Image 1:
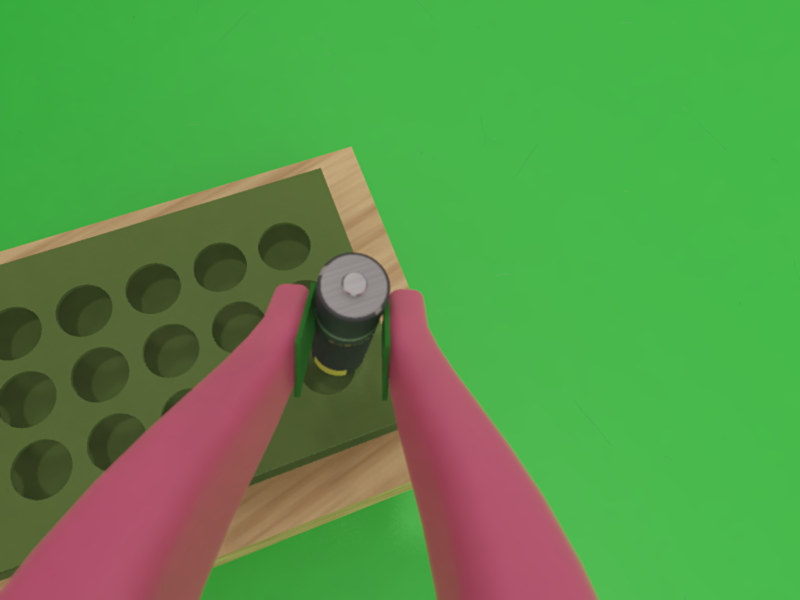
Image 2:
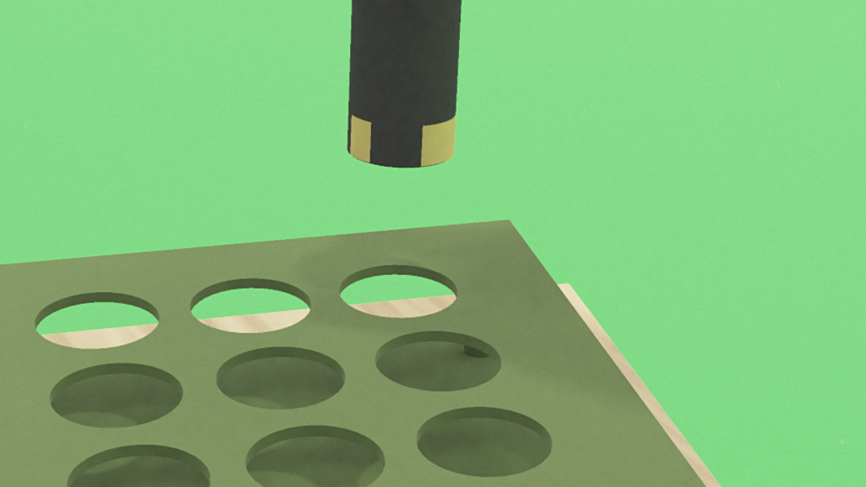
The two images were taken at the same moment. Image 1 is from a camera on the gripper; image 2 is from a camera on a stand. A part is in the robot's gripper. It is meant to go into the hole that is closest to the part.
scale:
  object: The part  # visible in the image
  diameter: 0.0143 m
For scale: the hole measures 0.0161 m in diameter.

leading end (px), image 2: (400, 153)
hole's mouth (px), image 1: (327, 367)
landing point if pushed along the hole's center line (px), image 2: (397, 278)
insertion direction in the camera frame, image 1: [-0.06, 0.33, 0.94]

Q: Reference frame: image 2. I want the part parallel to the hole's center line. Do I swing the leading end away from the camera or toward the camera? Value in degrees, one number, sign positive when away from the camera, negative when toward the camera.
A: 5

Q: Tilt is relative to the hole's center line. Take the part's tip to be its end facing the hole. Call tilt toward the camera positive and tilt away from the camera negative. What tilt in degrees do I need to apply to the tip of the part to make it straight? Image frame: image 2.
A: -5°
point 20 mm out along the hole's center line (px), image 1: (324, 349)
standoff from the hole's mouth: 19 mm
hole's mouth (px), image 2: (398, 290)
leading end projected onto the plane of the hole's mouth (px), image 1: (340, 365)
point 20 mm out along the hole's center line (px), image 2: (401, 154)
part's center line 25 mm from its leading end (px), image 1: (345, 322)
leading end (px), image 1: (338, 349)
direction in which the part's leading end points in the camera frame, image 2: [-0.04, 0.94, 0.34]
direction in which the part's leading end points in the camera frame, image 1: [-0.15, 0.32, 0.94]
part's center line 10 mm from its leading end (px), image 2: (403, 80)

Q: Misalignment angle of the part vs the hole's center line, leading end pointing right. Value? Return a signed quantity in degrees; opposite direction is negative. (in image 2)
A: -1

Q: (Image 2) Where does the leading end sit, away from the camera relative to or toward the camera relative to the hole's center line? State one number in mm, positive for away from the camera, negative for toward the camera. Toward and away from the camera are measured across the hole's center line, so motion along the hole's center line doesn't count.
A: 4

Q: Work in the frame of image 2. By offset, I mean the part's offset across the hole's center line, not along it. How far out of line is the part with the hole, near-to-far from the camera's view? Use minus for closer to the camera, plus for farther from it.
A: +4 mm

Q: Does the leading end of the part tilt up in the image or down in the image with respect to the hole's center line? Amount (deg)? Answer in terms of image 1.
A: 0°
